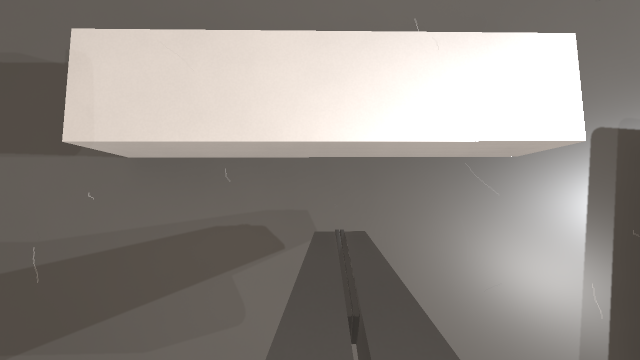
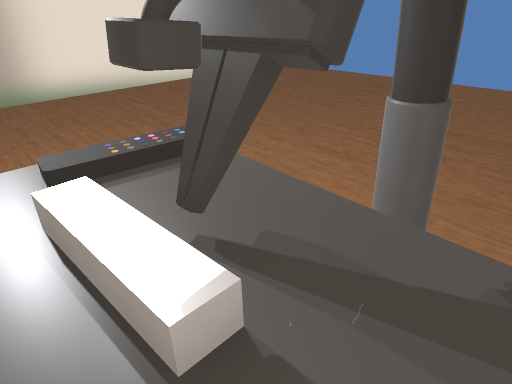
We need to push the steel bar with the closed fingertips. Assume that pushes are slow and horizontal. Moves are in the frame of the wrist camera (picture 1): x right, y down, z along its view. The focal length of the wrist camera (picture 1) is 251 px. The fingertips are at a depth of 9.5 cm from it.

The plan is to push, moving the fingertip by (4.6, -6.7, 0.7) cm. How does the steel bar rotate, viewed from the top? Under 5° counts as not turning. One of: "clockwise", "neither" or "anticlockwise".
anticlockwise

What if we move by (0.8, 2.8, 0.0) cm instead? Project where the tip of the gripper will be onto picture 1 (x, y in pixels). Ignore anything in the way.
(360, 315)

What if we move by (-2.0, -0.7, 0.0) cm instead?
(286, 223)

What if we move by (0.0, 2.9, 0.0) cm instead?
(338, 319)

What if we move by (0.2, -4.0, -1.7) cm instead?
(349, 124)

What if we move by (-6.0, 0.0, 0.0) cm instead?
(179, 241)
